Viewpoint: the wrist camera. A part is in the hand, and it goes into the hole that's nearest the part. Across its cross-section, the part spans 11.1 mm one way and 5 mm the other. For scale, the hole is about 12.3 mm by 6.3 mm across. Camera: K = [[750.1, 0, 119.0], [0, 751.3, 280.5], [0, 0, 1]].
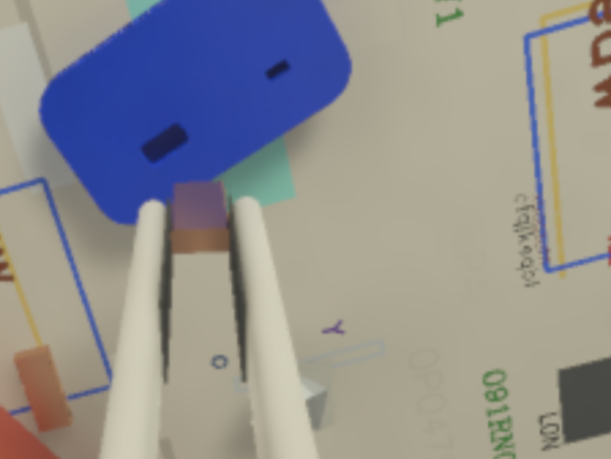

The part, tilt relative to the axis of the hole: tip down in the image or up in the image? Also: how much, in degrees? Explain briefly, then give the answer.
Tip at (198, 192)
20 mm back along its center line: (199, 226)
If it were straight, that would be at (209, 219)
The difference has a component of 7.9 px down in the image
At about 4.81 px/mm, that's 7.9 / 4.81 = 1.6 mm
Its tail end leans asin(1.6 / 20) = 5° that way, so its tip points up in the image
So: Up, 5°
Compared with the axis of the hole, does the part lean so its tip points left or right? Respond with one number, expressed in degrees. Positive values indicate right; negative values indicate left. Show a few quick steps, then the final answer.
Tip at (198, 192)
20 mm back along its center line: (199, 226)
If it were straight, that would be at (209, 219)
The difference has a component of 9.4 px left
At about 5.02 px/mm, that's 9.4 / 5.02 = 1.9 mm
Its tail end leans asin(1.9 / 20) = 5° that way, so its tip points right
So: 5
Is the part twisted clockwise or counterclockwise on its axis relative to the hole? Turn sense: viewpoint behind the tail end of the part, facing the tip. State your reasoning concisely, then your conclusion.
Across its tip, its midline runs from (173, 193) to (223, 191)
Matched to the hole, that would run from (177, 205) to (220, 179)
So it's rolled about 30° clockwise
So: Clockwise
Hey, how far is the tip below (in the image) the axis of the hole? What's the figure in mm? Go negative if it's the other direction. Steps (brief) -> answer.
Tip at (198, 192), hole at (164, 145)
Gap along the axis ≈ 32.2 mm
Pushed straight in, it lands at (185, 160)
Its miss has a component of 15.0 px down in the image
Scale that way ≈ 3.79 px/mm
Offset = 15.0 / 3.79 = 4.0 mm
So: 4.0
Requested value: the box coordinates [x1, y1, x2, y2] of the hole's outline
[138, 121, 191, 167]
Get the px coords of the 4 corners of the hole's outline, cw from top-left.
(138, 148), (178, 121), (191, 141), (151, 167)
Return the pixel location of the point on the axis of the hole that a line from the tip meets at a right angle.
(174, 175)
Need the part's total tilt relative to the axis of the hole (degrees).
7°
